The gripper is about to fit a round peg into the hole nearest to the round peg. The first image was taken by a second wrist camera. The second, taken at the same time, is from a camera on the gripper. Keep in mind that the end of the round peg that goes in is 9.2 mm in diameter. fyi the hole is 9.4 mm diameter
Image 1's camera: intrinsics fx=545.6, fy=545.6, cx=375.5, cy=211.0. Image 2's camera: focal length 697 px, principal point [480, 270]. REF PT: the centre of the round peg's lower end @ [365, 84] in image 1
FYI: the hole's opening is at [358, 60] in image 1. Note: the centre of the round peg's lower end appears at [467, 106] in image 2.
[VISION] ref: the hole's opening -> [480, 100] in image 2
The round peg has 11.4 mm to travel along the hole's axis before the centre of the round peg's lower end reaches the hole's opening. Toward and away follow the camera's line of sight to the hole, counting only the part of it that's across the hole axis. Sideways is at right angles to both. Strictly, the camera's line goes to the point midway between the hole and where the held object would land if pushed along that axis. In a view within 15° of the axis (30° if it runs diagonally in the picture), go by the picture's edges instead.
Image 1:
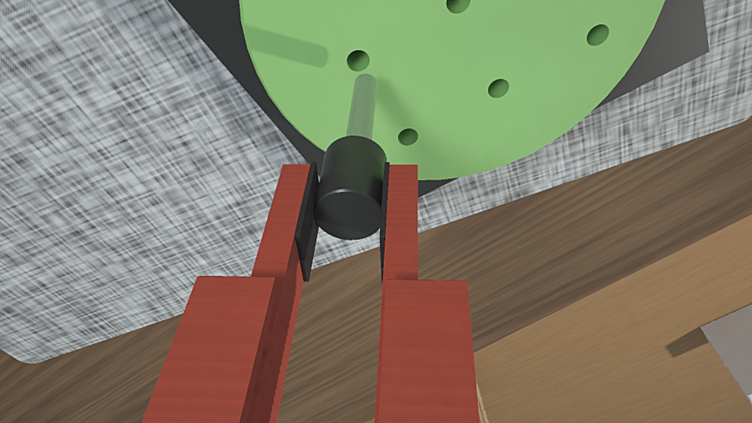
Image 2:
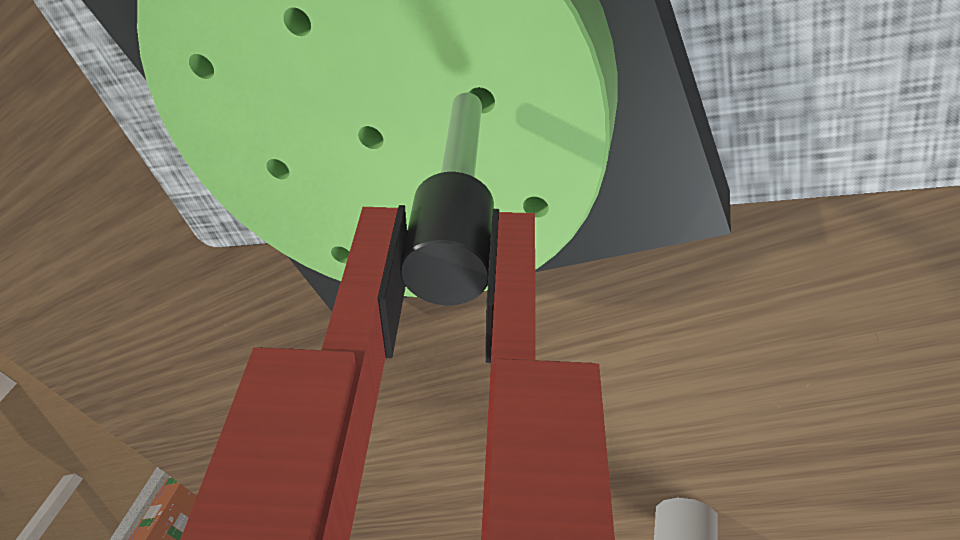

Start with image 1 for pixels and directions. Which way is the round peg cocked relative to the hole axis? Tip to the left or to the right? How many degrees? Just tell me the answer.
right, 10.6 degrees

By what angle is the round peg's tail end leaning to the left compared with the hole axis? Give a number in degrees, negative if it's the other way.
10.6

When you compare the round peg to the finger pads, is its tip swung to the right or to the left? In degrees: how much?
0.0 degrees

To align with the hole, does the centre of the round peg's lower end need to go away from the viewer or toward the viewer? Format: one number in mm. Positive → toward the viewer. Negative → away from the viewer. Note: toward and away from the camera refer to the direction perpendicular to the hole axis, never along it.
4

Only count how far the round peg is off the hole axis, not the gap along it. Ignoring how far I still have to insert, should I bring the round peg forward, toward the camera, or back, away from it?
I should bring it forward.
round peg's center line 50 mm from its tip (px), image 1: [355, 163]
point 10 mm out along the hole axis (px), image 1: [360, 73]
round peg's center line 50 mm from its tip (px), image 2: [453, 206]
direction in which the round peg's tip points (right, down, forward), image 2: [0.05, -0.68, 0.73]
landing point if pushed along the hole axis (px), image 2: [476, 88]
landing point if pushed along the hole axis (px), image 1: [362, 70]

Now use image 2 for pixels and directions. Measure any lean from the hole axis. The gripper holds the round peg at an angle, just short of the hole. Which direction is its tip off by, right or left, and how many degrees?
Left, 9.7 degrees

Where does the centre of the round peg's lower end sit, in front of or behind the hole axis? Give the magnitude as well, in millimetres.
in front, 3 mm
